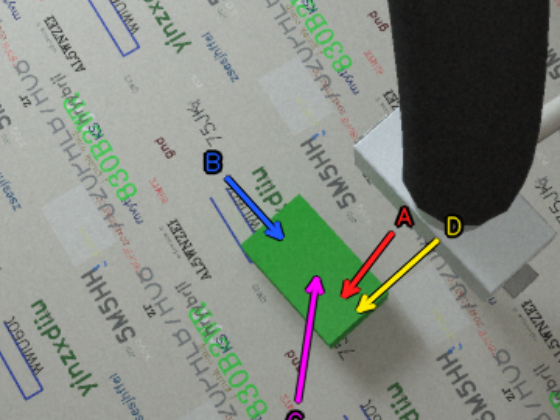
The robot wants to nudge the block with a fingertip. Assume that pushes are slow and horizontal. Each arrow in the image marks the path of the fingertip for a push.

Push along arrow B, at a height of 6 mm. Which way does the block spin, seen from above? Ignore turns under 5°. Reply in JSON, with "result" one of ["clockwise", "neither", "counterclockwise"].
{"result": "neither"}
